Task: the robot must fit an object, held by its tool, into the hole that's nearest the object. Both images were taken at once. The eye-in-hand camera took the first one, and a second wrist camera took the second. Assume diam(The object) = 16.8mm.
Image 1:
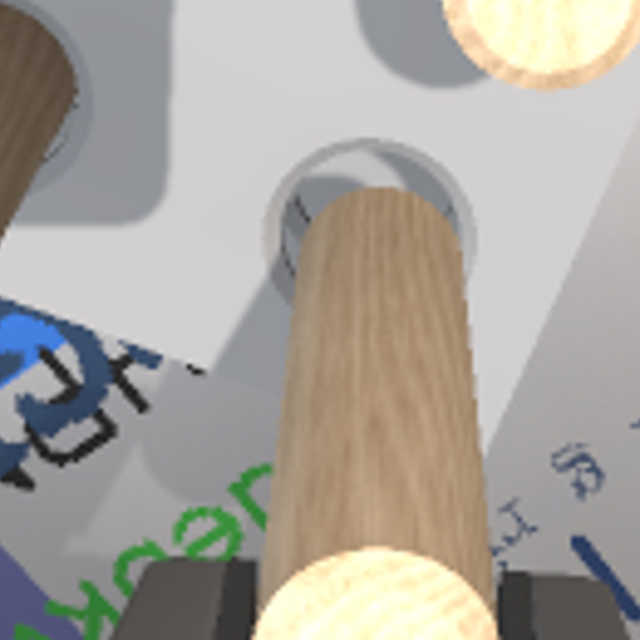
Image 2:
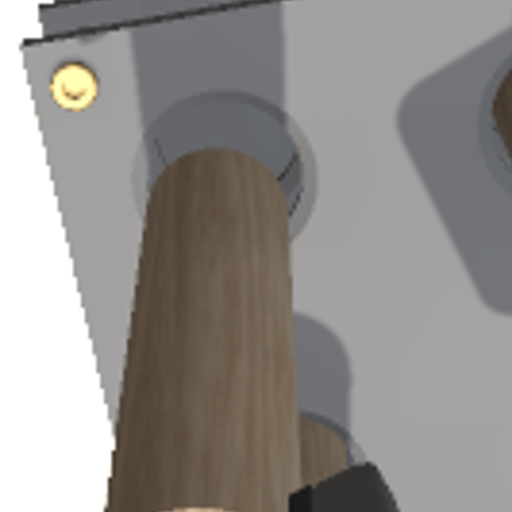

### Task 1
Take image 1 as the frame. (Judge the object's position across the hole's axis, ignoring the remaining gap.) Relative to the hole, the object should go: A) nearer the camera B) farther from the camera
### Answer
B
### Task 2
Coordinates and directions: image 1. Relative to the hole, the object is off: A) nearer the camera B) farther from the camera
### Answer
A
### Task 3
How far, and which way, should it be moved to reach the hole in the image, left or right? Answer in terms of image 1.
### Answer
1 mm left
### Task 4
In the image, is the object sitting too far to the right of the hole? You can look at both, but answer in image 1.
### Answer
Yes
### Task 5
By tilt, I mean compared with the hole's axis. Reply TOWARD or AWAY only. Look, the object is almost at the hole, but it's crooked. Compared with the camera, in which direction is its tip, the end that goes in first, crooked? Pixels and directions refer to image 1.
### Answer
AWAY
